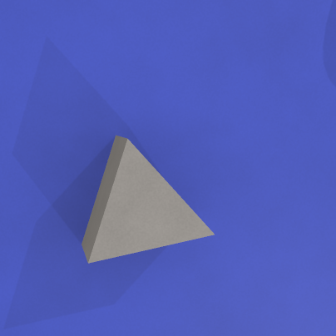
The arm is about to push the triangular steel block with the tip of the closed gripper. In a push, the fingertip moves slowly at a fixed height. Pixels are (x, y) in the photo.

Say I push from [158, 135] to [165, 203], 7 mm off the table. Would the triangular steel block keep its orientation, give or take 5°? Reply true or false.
false
